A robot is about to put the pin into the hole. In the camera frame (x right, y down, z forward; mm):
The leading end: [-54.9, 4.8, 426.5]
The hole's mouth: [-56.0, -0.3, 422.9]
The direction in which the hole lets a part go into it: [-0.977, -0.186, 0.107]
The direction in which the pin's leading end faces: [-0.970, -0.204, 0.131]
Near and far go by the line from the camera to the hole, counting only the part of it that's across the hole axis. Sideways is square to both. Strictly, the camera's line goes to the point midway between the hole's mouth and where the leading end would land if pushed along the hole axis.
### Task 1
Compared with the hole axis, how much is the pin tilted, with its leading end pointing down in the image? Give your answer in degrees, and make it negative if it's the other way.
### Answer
-1
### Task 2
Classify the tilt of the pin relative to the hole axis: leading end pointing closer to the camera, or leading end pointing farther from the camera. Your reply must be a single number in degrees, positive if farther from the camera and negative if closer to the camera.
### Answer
1
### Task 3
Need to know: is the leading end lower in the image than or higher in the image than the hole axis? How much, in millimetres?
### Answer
5 mm lower
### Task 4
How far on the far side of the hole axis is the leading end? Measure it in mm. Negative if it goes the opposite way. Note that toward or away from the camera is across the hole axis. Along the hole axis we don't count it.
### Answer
4
